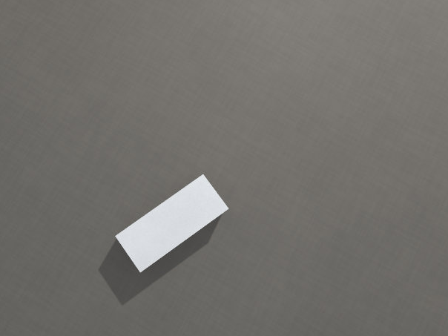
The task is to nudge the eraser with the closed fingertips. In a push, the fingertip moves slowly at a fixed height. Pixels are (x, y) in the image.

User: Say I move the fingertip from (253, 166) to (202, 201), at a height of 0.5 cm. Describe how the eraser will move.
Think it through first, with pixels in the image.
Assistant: In the image, it goes mostly left.
The center of mass is at (171, 223).
The push's line passes through the center of mass.
Pushing left, through the center of mass, slides it with almost no turn.
Answer: It slides along with almost no turn.
